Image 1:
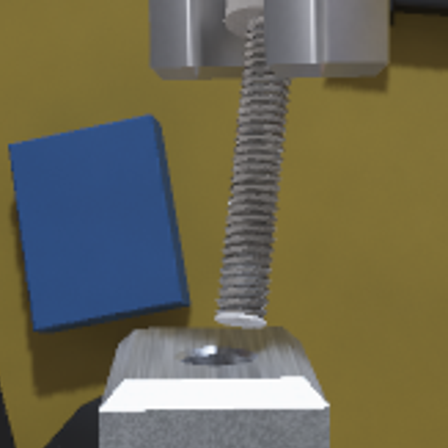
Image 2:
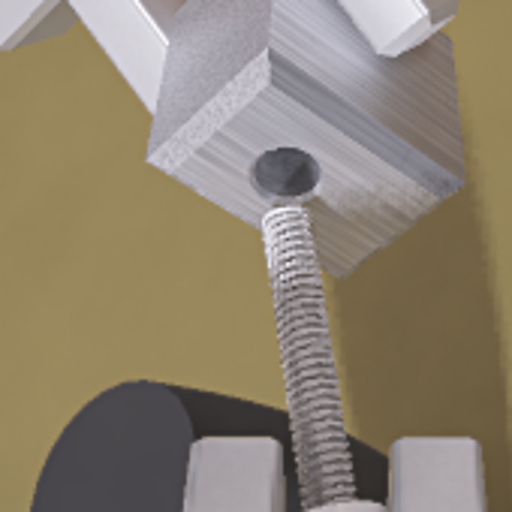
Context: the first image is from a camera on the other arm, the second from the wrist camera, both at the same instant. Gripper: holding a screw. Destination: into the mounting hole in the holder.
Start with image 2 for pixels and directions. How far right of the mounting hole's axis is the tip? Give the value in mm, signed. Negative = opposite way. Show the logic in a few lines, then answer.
Tip at (286, 217), mounting hole at (287, 176)
Gap along the axis ≈ 2.6 mm
Pushed straight in, it lands at (287, 199)
Its miss has a component of 2.0 px right
Scale that way ≈ 10.2 px/mm
Offset = 2.0 / 10.2 = 0.2 mm
So: +0.2

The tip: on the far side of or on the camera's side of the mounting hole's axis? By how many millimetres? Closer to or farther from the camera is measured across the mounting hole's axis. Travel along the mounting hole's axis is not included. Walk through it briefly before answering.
Image 2: tip at (286, 217), mounting hole at (287, 176)
Image 1: tip at (240, 323), mounting hole at (216, 356)
Let g be the gap along the axis, d the offset away from image 2's camera, and s the offset to the right in image 2
s ≈ 0.2 mm
In image 2 it looks 4.0 mm out along the axis: 0.67 g + 0.74 d = 4.0
In image 1 it looks 3.0 mm out along the axis: 0.98 g + 0.13 d + 0.17 s = 3.0
Solving: g = 2.6 mm, d = 3.0 mm
So: Far side, 3.0 mm

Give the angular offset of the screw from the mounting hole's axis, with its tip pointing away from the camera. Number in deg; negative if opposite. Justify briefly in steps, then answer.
If it were straight, the screw would be seen about 44° from end-on
It's seen about 62° from end-on
Its back end leans 62 - 44 = 18° away from the camera, so its tip points towards the camera
So: -18
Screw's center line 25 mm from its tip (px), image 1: (267, 69)
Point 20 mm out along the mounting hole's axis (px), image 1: (215, 134)
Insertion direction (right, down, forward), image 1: [0.00, 1.00, 0.05]
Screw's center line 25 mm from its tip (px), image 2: (324, 468)
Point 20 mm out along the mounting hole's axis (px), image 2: (277, 333)
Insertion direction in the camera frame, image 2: [-0.04, -0.62, 0.78]
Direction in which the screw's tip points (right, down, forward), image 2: [-0.19, -0.82, 0.53]
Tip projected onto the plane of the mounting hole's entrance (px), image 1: (240, 351)

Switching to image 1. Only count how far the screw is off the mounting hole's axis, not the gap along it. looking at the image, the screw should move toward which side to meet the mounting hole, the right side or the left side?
the left side

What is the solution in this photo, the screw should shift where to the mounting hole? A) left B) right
A

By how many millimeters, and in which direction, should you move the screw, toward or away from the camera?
2.1 mm toward the camera

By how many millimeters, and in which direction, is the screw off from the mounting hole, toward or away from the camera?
2.1 mm away from the camera
